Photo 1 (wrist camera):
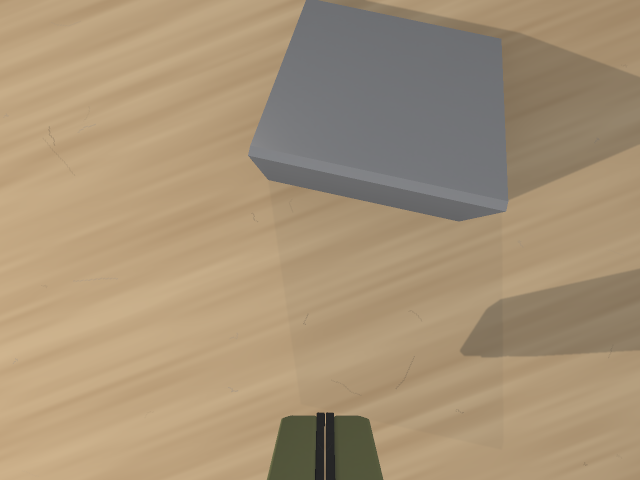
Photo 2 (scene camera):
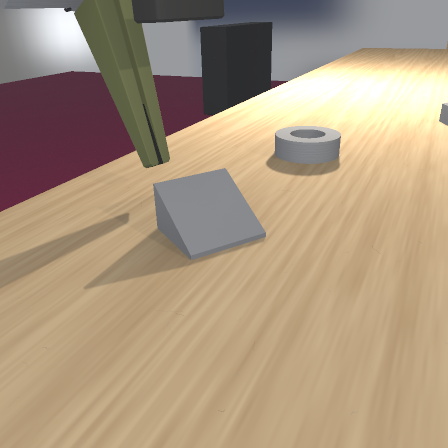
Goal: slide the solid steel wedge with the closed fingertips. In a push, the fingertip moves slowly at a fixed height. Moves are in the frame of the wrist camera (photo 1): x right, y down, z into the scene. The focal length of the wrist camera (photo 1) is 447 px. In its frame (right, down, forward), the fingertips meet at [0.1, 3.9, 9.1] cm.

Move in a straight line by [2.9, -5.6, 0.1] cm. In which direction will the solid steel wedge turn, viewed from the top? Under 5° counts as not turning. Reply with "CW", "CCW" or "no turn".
CCW

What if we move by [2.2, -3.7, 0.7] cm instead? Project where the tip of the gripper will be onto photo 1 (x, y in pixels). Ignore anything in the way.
[423, 248]

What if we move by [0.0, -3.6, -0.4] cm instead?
[325, 254]
